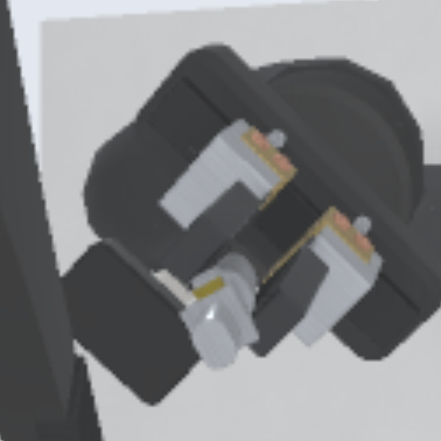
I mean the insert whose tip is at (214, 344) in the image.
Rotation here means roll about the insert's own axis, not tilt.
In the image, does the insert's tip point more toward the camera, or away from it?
toward
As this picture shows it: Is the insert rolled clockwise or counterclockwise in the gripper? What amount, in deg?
clockwise, 17.8°
